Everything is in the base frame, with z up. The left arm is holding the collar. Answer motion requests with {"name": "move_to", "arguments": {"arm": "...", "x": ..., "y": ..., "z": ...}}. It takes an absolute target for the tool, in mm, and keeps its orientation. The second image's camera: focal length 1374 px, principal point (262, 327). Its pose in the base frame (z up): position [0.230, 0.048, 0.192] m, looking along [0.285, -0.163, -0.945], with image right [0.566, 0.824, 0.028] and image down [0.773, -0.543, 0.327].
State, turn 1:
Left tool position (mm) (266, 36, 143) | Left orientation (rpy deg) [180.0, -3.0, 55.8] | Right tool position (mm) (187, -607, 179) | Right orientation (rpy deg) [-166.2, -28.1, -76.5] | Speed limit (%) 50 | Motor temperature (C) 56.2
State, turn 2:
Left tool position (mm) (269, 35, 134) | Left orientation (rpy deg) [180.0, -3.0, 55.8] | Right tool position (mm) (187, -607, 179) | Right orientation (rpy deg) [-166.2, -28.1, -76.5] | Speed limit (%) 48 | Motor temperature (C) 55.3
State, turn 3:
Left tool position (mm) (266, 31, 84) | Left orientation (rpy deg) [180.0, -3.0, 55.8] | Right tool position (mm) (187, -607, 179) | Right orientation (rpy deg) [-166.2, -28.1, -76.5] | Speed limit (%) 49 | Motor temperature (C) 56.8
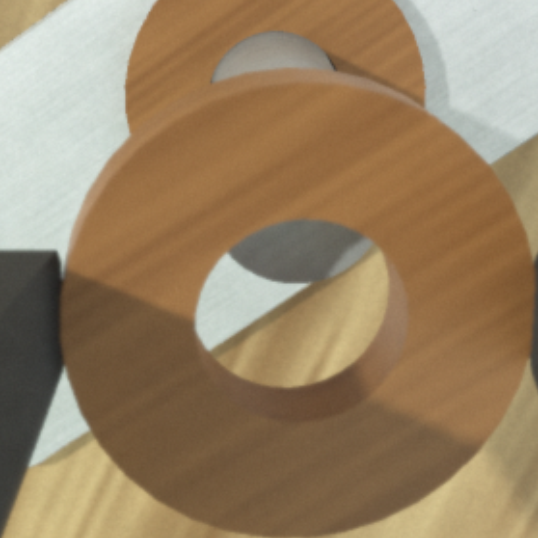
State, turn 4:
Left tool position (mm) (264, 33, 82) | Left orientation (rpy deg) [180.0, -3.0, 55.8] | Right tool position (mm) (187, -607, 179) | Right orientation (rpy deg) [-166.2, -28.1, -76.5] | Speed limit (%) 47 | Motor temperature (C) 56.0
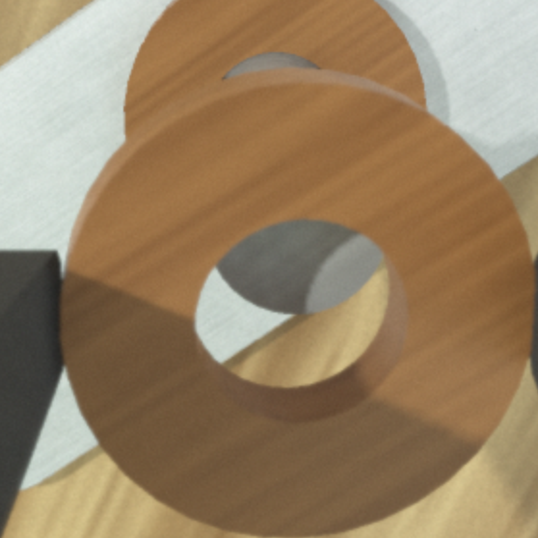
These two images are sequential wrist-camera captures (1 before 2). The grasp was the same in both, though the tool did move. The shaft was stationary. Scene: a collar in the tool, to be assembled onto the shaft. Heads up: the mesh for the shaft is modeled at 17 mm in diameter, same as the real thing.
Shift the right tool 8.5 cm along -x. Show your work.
Now at (187, -607, 179)
Move by (-85, 0, 0)
x: 187 - 85 = 102
y: -607 + 0 = -607
z: 179 + 0 = 179
Final answer: {"name": "move_to", "arguments": {"arm": "right", "x": 102, "y": -607, "z": 179}}

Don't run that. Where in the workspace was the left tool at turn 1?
(266, 36, 143)

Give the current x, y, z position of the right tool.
(187, -607, 179)

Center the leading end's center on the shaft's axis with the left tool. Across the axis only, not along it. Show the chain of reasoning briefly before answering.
Now at (264, 33, 82)
Move by (-2, 3, 0)
x: 264 - 2 = 262
y: 33 + 3 = 36
z: 82 + 0 = 82
Final answer: {"name": "move_to", "arguments": {"arm": "left", "x": 262, "y": 36, "z": 82}}
